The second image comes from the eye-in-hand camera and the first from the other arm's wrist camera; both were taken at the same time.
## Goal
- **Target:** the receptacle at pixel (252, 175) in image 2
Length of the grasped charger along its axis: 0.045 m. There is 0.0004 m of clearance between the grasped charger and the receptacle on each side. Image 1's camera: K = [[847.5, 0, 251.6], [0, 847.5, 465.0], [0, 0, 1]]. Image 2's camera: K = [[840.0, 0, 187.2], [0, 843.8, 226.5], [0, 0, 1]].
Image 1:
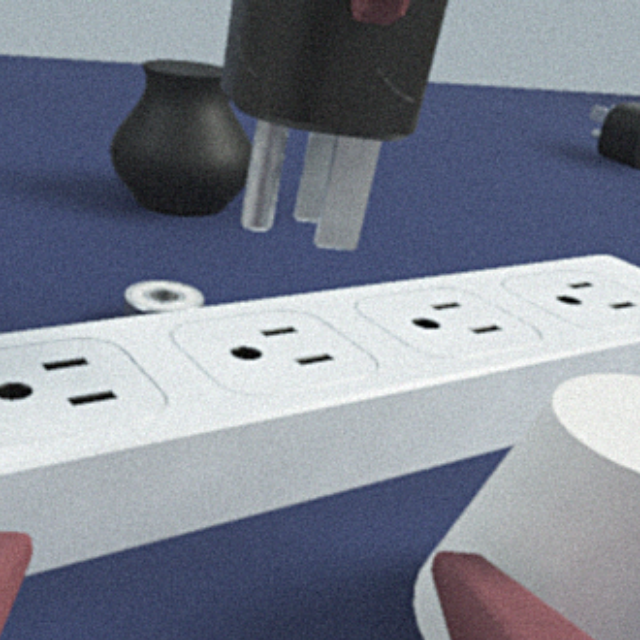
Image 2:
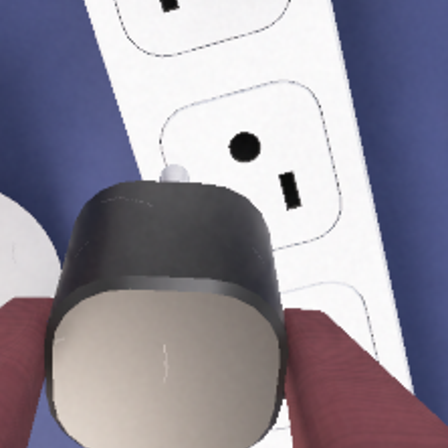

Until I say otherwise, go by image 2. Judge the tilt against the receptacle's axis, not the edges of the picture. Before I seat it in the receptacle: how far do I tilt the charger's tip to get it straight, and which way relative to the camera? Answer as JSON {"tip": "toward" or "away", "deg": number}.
{"tip": "away", "deg": 4}

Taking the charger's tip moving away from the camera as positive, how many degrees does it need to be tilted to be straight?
4°

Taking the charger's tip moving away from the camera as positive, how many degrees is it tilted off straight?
-4°

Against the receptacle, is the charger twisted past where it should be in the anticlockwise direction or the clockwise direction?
clockwise

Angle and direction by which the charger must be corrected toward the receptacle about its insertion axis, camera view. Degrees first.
19° counterclockwise

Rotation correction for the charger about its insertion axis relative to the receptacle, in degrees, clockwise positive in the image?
-19

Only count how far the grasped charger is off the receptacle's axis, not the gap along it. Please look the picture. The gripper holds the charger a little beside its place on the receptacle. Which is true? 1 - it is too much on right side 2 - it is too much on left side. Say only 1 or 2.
2

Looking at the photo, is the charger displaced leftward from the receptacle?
Yes

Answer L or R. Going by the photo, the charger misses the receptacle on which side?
L

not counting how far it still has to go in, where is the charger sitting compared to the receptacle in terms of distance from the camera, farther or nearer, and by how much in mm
nearer, 5.3 mm

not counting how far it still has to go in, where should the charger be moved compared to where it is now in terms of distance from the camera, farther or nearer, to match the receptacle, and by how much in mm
farther, 5.3 mm
